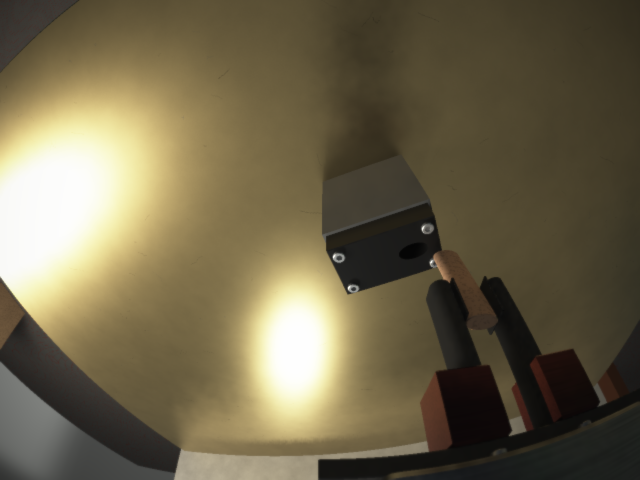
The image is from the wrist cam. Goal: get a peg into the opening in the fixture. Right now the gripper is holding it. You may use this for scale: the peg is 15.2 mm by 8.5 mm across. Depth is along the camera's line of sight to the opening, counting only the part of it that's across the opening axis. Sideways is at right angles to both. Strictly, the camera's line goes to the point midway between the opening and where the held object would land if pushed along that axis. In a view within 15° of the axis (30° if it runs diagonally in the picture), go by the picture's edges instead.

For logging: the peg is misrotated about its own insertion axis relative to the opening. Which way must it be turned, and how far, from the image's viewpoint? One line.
counterclockwise 22 degrees
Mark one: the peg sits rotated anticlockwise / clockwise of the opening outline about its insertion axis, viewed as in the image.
clockwise
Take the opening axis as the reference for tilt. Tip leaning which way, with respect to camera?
Away from the camera.
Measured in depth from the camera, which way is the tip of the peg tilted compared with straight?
Away from the camera
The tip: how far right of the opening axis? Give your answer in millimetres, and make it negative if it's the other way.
15
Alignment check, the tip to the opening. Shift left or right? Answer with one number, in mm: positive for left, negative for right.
15
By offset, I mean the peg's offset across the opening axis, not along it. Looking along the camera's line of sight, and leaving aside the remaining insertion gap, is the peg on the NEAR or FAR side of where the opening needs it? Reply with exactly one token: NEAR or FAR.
FAR
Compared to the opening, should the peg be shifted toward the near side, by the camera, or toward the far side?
Toward the near side, 11 mm.
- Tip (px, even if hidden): [445, 256]
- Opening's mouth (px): [413, 251]
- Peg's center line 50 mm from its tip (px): [474, 308]
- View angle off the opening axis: 39°
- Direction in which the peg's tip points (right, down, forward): [0.08, -0.40, 0.91]
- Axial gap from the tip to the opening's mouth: 3 mm
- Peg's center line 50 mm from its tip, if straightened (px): [476, 323]
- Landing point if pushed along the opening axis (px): [444, 253]
